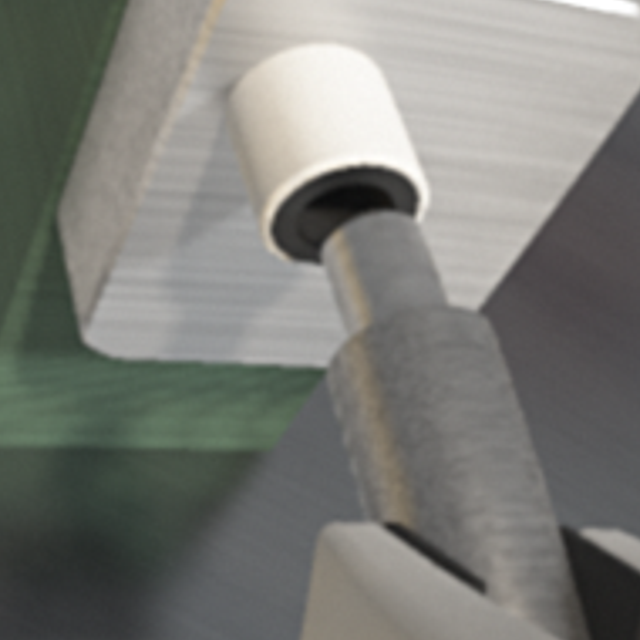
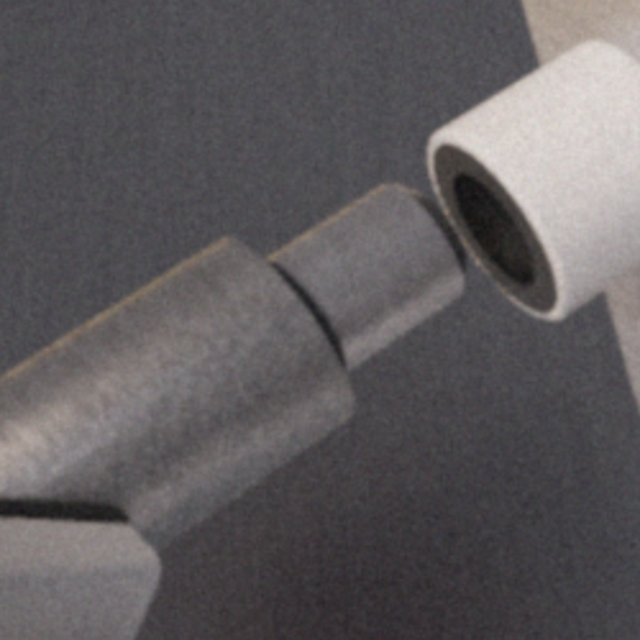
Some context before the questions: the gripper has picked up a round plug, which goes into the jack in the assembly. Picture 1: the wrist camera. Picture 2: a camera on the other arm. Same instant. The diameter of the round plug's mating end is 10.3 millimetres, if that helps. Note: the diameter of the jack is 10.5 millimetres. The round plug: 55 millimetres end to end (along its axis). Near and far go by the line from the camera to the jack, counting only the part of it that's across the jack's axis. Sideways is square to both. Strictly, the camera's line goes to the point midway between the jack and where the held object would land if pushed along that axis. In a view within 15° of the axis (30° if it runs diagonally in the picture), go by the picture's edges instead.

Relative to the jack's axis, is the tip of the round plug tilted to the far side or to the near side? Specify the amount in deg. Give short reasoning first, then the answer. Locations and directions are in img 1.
Tip at (367, 233)
30 mm back along its center line: (459, 516)
If it were straight, that would be at (453, 516)
The difference has a component of 1.7 px to the far side
At about 4.66 px/mm, that's 1.7 / 4.66 = 0.4 mm
Its back end leans asin(0.4 / 30) = 1° that way, so its tip points to the near side
So: near side, 1°
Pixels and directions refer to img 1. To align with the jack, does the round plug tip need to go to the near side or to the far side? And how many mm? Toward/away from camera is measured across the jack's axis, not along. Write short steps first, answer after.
Img 1: tip at (367, 233), jack at (345, 216)
Img 2: tip at (437, 229), jack at (494, 229)
Let g be the gap along the axis, d the offset away from img 1's camera, and s the offset to the right in img 1
s ≈ 1.6 mm
In img 1 it looks 2.2 mm out along the axis: 0.81 g + 0.58 d = 2.2
In img 2 it looks -2.4 mm across the axis (down is positive): 0.99 d + 0.11 s = -2.4
Solving: g = 4.6 mm, d = -2.6 mm
So: far side, 2.6 mm
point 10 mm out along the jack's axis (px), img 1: (372, 299)
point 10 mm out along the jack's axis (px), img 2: (390, 296)
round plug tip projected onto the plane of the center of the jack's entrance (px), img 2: (483, 200)
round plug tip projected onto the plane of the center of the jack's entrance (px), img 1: (355, 197)
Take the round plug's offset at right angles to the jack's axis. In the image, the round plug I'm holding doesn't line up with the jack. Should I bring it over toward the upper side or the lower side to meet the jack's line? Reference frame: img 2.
lower
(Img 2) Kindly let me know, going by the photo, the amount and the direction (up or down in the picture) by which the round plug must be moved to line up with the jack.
Down, 2.4 mm
